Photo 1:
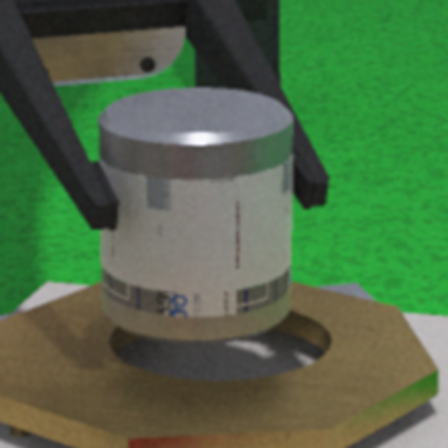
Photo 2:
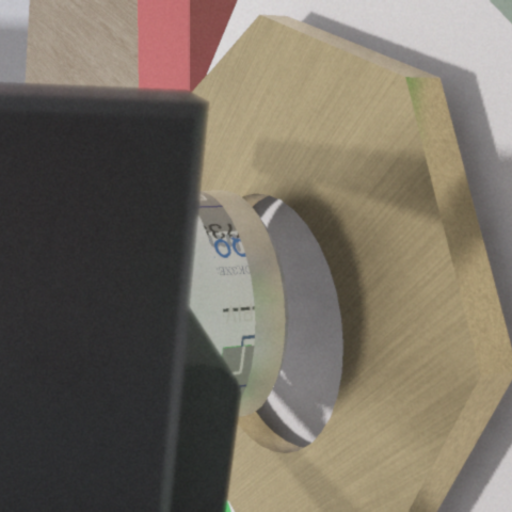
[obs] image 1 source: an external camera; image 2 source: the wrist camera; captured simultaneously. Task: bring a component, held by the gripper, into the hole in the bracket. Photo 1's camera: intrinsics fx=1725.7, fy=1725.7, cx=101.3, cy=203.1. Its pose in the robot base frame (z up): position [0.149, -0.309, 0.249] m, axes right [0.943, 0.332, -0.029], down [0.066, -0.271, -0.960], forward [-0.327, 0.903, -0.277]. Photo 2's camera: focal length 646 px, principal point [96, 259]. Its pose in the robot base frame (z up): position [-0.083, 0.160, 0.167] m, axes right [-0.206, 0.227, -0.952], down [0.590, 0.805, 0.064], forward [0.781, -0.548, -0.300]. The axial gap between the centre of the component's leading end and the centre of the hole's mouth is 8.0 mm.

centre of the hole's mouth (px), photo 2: [258, 321]
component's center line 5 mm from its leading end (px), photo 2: [211, 303]
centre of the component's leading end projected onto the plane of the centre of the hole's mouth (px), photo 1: [196, 340]
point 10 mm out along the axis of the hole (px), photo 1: [219, 302]

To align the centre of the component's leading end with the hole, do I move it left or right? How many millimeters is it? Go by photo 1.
right, 6.0 mm

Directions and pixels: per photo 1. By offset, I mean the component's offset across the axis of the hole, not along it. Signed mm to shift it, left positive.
-6.0 mm
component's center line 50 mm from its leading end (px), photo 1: [195, 125]
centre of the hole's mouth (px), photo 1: [219, 338]
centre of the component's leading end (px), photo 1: [196, 311]
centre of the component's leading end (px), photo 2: [231, 301]

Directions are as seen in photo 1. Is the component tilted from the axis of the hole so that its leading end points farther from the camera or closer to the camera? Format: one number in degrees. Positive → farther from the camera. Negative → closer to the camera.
+2

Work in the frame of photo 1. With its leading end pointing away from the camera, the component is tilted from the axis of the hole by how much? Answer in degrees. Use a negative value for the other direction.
+2
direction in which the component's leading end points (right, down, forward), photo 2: [0.96, -0.05, 0.27]
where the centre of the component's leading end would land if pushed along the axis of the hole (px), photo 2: [263, 298]

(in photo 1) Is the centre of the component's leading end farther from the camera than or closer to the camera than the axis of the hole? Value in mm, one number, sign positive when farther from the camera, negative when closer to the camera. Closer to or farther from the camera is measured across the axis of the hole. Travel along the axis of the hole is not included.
-1.0
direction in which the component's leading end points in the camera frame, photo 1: [0.02, 0.95, 0.31]
